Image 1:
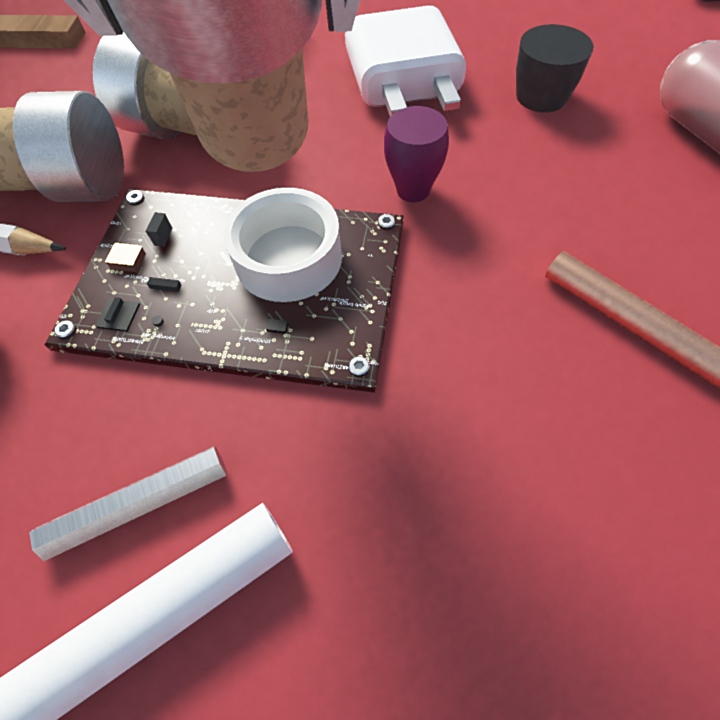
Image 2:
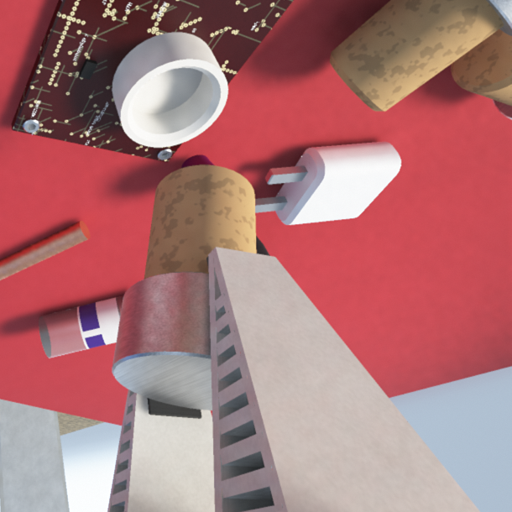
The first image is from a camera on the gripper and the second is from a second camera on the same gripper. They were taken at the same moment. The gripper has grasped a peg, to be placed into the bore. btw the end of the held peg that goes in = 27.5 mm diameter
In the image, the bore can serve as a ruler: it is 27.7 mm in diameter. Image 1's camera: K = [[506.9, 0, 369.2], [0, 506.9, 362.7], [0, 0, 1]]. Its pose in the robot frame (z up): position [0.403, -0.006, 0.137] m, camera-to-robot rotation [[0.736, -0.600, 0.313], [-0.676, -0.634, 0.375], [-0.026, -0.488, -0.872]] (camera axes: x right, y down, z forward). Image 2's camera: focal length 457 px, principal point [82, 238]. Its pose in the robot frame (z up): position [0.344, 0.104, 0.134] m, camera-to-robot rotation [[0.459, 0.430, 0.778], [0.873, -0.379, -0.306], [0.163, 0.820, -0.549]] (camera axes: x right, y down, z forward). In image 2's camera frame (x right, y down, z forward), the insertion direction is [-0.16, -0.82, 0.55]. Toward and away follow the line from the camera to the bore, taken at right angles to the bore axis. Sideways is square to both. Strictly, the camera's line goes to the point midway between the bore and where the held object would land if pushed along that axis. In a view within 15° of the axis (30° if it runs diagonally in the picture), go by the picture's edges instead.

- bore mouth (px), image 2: [174, 107]
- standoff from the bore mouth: 37.6 mm
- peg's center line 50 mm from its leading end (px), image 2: [194, 360]
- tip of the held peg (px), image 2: [203, 193]
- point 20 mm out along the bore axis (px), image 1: [268, 177]
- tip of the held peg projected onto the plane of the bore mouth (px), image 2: [168, 106]
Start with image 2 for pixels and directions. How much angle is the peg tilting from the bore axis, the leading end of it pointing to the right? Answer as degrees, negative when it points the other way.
+18
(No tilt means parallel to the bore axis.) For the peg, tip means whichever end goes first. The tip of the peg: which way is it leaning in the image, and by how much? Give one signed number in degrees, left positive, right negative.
-18°
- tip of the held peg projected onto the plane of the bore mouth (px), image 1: [280, 232]
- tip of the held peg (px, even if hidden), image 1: [253, 125]
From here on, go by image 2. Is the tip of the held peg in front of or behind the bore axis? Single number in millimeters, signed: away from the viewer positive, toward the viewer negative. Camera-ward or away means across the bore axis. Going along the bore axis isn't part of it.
-1.2
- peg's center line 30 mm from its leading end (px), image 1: [228, 26]
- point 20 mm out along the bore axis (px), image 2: [191, 150]
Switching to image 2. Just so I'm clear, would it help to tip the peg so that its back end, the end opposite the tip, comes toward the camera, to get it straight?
No
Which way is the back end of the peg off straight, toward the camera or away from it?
Toward the camera, by 9°.
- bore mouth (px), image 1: [281, 228]
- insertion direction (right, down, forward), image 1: [0.03, 0.49, 0.87]
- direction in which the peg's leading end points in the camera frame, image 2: [0.19, -0.82, 0.55]
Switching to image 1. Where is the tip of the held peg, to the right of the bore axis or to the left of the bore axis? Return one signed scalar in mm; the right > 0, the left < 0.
-0.5
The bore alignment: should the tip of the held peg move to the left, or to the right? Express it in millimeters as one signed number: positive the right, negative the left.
+0.5
